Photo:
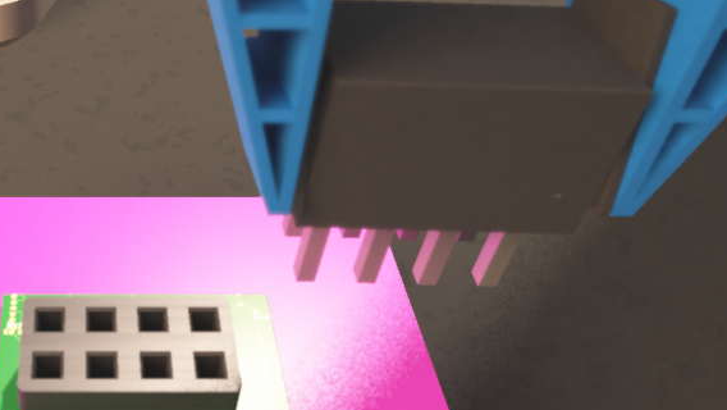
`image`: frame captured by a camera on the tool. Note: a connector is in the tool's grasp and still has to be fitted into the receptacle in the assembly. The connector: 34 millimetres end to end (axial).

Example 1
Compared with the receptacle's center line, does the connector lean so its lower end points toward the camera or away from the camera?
toward
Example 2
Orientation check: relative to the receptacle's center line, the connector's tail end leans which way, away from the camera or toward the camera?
away
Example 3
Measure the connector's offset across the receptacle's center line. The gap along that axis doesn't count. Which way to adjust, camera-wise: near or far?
Near.
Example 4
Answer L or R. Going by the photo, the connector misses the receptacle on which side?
R
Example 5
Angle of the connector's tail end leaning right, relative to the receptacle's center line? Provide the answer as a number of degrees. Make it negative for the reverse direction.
1
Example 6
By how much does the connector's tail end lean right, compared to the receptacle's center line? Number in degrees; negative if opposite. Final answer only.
1
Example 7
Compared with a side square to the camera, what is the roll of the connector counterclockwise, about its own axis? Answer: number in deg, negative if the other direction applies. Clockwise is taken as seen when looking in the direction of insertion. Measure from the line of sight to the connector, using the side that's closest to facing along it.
30
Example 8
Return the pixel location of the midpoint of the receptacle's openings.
(128, 341)
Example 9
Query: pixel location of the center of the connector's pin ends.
(385, 254)
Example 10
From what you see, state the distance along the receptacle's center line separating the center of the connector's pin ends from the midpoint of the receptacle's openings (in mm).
20 mm
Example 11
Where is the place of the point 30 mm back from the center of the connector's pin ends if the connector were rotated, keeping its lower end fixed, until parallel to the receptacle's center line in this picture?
(447, 80)
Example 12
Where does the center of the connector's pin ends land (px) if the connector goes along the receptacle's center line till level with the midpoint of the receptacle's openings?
(354, 340)
